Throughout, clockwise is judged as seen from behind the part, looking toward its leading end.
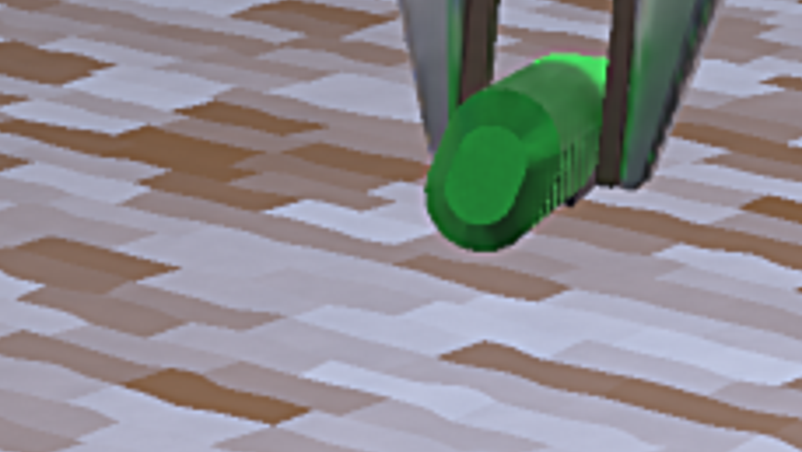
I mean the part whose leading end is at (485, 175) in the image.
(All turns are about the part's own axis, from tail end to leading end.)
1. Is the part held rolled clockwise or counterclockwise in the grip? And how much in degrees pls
Counterclockwise, 17°
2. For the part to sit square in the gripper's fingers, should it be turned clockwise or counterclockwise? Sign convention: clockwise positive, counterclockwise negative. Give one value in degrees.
17
